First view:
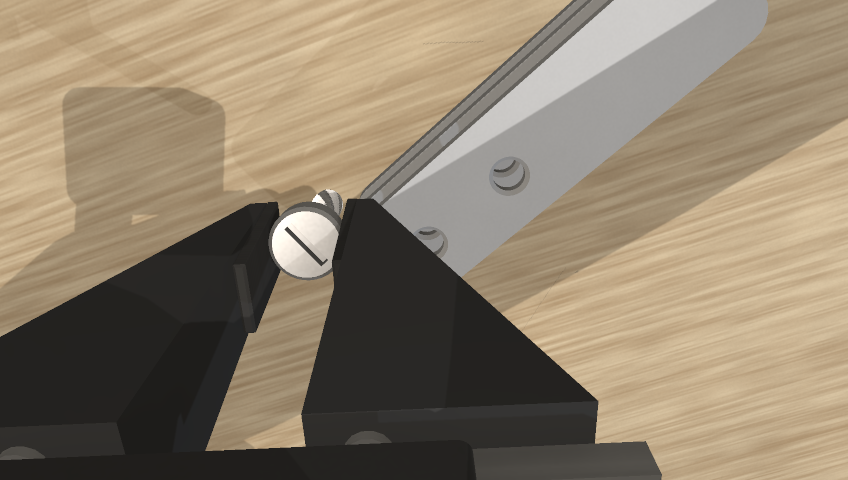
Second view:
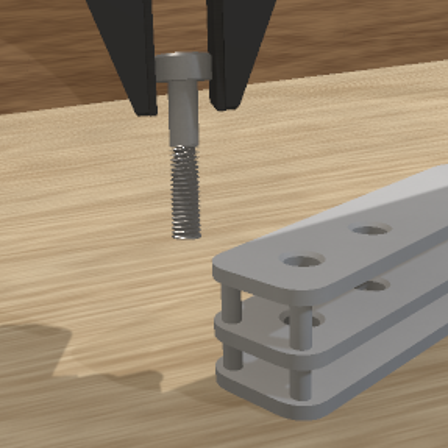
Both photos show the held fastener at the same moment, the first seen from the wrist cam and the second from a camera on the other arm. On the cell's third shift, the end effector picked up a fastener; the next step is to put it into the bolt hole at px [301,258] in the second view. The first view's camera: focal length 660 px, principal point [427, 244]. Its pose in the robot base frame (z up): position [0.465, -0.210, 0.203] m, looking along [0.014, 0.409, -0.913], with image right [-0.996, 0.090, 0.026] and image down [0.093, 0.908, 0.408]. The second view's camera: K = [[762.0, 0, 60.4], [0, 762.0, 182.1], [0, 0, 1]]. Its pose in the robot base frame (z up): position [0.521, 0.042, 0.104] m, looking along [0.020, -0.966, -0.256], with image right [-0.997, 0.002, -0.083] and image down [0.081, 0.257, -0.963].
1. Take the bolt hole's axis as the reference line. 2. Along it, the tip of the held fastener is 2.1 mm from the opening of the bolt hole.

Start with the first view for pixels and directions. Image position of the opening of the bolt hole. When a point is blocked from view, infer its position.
[428, 244]
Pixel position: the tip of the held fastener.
[328, 203]
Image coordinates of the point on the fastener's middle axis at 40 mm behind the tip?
[311, 235]
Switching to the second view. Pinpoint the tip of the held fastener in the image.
[186, 237]
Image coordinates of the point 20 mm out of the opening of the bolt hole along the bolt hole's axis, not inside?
[301, 180]
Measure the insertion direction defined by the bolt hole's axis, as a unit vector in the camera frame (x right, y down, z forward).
[0.08, 0.96, 0.26]
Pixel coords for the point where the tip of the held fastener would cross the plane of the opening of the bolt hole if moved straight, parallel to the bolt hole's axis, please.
[186, 244]
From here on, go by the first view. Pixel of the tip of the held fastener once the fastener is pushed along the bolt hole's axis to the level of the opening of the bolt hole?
[329, 200]
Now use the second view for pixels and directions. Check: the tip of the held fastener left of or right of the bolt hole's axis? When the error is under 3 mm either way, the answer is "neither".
left
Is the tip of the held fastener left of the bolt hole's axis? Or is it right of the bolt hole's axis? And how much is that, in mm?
left, 28.6 mm
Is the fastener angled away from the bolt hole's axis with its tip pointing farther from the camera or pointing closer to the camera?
closer
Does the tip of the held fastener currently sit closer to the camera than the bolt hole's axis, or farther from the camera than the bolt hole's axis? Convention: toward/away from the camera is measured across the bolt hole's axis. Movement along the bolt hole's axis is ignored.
farther
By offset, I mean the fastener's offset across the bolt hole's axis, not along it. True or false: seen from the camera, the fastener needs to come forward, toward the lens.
True
